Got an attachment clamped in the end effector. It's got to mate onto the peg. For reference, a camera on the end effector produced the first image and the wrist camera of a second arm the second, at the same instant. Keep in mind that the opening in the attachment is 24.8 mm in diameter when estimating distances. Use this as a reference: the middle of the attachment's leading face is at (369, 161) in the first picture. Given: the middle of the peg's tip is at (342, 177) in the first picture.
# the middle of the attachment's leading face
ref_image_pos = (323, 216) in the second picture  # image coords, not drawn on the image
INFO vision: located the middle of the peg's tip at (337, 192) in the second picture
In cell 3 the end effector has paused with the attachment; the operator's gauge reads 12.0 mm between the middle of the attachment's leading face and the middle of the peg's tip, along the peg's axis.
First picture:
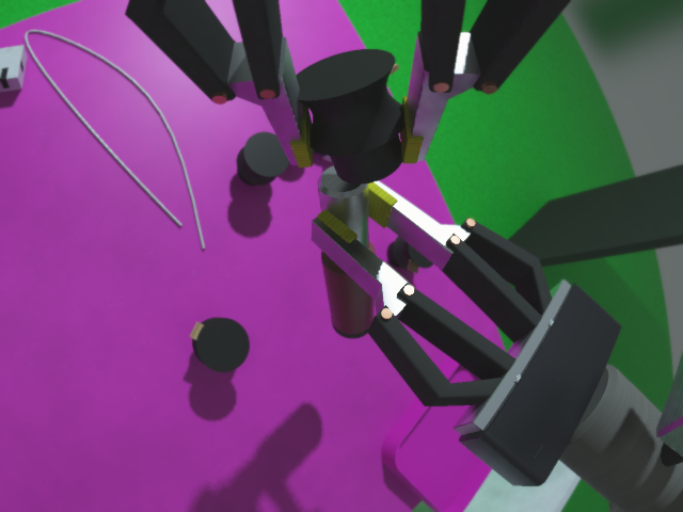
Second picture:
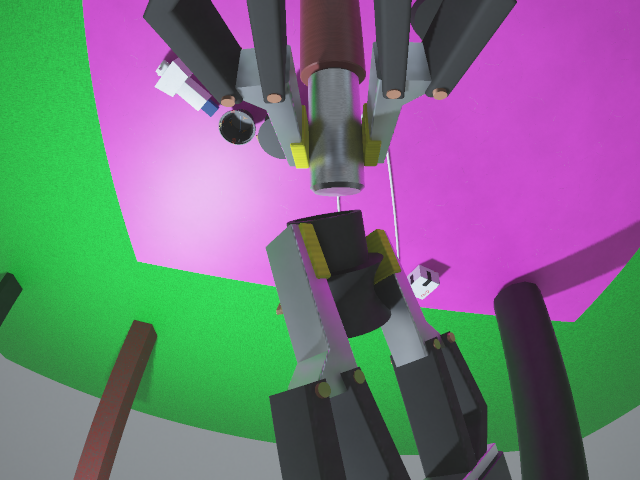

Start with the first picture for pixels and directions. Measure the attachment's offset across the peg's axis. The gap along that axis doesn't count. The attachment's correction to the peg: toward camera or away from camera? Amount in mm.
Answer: Away from camera, 3.8 mm.

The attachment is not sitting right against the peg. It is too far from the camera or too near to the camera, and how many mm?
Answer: Too near to the camera, by 3.8 mm.

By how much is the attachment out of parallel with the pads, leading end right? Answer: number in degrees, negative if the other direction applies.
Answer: +14

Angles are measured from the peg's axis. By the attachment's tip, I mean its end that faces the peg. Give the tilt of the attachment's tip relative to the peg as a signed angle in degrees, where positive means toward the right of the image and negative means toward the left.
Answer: +14°

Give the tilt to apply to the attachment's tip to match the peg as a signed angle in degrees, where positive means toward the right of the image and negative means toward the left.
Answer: -14°

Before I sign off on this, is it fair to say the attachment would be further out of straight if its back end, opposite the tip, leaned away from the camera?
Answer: Yes

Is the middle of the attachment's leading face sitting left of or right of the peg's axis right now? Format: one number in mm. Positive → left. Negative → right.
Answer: -12.6

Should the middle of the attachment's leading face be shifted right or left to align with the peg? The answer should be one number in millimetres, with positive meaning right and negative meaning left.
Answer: -12.6
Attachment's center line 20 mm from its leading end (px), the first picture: (357, 124)
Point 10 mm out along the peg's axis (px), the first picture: (341, 160)
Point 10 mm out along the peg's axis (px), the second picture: (338, 214)
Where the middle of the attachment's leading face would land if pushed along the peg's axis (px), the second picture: (323, 187)
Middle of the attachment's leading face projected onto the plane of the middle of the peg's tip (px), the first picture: (369, 181)

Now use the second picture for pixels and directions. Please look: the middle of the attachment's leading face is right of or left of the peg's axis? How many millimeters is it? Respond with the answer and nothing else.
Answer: 6.1 mm left

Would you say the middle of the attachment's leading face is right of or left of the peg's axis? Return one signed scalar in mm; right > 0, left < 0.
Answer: -6.1

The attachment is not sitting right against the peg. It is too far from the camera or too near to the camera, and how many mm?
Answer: Too near to the camera, by 11.6 mm.
